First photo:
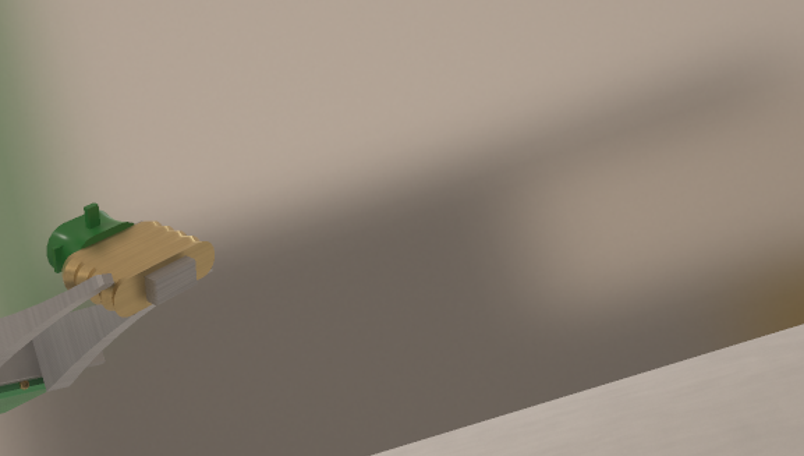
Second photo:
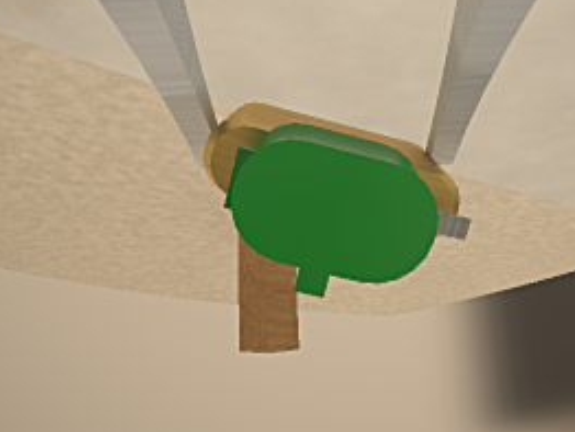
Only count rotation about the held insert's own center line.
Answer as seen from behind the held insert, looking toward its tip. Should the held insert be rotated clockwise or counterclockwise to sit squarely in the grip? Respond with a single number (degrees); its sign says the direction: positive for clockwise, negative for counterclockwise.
-17
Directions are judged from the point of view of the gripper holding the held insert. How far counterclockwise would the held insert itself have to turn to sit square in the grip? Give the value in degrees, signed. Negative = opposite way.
+17
